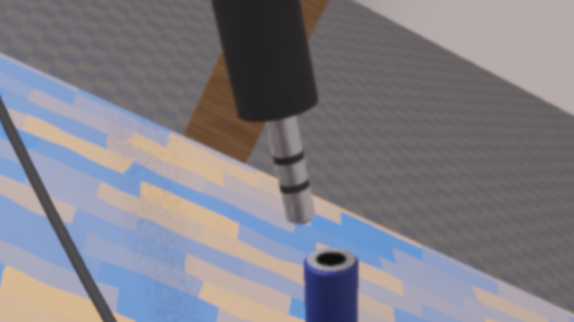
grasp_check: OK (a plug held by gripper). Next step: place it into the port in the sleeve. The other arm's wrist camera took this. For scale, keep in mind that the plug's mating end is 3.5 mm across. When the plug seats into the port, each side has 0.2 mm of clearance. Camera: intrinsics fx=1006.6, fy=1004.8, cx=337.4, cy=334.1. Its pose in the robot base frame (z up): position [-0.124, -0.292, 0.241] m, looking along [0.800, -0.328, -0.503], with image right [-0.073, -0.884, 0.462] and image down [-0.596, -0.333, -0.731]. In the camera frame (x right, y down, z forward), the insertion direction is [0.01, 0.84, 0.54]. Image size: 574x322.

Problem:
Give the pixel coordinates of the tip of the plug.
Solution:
(301, 220)
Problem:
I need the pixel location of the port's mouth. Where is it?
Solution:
(331, 259)
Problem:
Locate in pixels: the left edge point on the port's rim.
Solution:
(315, 259)
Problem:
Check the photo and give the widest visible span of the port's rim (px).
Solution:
31
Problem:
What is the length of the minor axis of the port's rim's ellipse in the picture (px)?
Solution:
15
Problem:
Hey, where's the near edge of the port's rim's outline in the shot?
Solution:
(331, 266)
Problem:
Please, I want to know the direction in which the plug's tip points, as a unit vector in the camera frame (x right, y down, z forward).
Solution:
[0.17, 0.84, 0.51]
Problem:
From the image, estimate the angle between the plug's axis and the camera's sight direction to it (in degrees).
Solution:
66
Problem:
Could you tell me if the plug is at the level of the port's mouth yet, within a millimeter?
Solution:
No
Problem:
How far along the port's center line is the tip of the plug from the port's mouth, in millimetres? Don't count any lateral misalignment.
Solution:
7.5 mm
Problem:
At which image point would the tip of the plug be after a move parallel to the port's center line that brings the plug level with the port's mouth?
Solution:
(303, 275)
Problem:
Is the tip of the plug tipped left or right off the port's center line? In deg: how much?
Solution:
9 degrees right
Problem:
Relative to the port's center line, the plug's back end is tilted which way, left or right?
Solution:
Left
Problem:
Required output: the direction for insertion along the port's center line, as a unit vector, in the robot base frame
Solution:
[-0.07, -0.46, -0.88]
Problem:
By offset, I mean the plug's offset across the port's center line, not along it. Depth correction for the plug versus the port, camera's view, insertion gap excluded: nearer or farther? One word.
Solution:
farther
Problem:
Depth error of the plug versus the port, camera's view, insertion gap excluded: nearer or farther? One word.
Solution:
nearer
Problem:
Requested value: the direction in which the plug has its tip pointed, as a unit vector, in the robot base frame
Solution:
[-0.11, -0.60, -0.79]
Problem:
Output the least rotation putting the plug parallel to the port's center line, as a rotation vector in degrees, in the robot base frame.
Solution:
[9, -2, 0]
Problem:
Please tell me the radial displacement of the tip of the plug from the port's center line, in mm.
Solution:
5.3
